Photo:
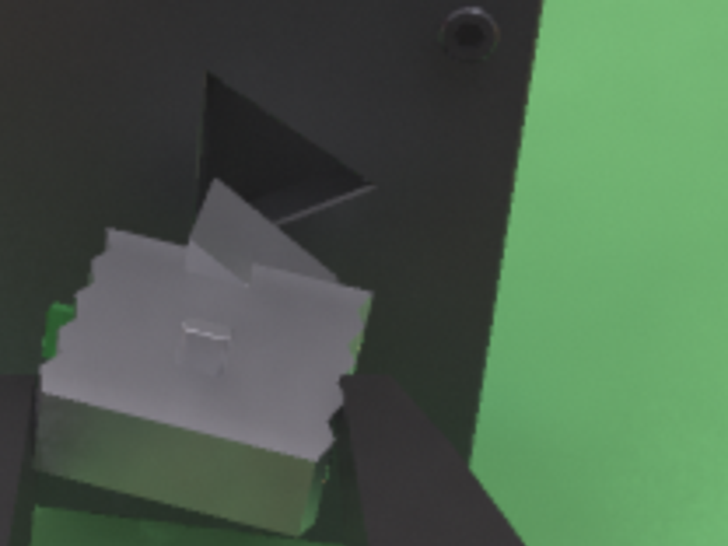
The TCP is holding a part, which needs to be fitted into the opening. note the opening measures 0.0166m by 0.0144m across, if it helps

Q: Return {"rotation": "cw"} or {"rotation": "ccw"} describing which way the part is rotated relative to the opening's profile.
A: {"rotation": "cw"}
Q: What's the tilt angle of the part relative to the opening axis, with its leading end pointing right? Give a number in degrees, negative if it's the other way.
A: 3.8
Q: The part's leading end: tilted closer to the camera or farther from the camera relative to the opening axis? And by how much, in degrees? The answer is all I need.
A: closer, 6.9°
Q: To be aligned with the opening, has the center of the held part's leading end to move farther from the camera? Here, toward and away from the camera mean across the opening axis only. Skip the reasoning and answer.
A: no
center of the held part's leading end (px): x=248, y=254
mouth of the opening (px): x=256, y=173
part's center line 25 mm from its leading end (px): x=183, y=431
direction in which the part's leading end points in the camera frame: [0.21, -0.55, 0.81]
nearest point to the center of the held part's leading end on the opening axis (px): x=251, y=190
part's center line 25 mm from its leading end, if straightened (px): x=213, y=403
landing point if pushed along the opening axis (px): x=252, y=236
